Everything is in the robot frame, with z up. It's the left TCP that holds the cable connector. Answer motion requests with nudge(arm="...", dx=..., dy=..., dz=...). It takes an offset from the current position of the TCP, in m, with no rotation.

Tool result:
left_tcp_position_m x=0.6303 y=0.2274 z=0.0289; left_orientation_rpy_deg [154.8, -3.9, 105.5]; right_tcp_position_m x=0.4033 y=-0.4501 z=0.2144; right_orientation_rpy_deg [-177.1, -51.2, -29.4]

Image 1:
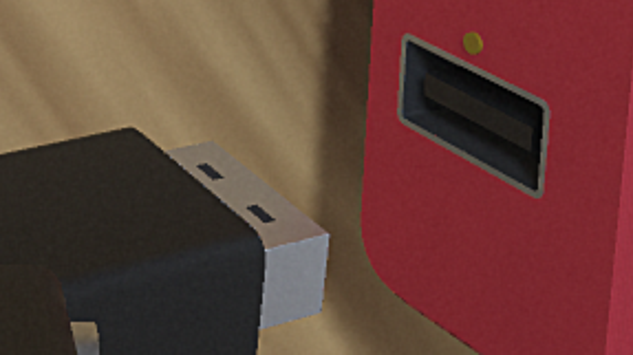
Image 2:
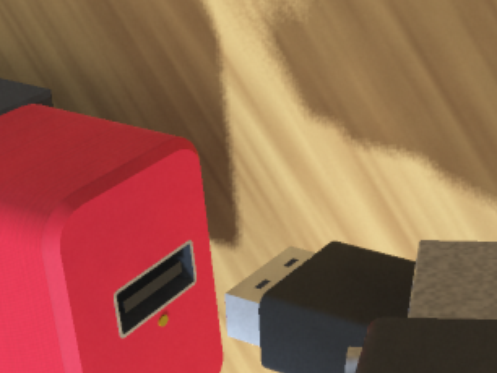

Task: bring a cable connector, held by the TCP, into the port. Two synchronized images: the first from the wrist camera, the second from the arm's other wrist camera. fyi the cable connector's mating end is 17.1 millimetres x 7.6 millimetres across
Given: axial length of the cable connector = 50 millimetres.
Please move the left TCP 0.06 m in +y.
nudge(arm="left", dx=0.0000, dy=0.0600, dz=0.0000)
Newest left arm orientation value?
[154.8, -3.9, 105.5]
